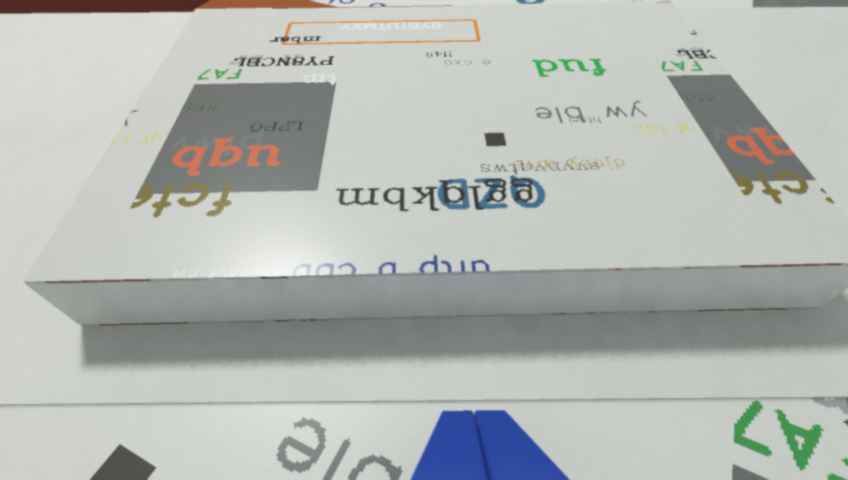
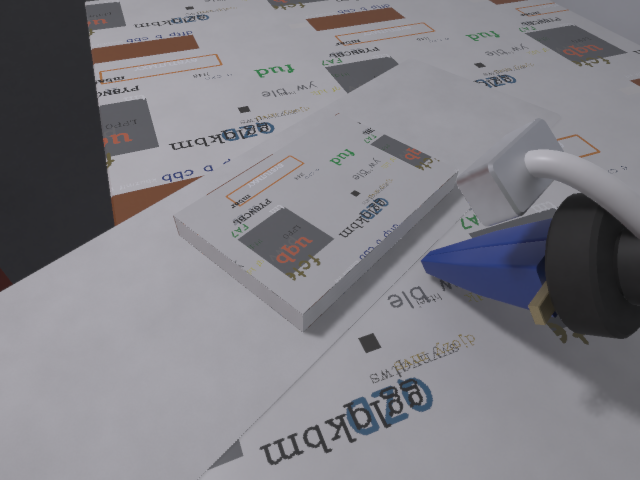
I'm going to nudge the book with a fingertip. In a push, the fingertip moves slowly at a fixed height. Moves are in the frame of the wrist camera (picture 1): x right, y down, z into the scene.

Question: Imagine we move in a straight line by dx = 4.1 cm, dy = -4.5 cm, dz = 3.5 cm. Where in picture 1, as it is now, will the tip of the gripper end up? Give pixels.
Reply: (600, 223)

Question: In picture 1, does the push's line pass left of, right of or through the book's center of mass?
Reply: Right of it

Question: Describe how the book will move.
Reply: It slides, and turns counterclockwise by about 15° (seen from above).
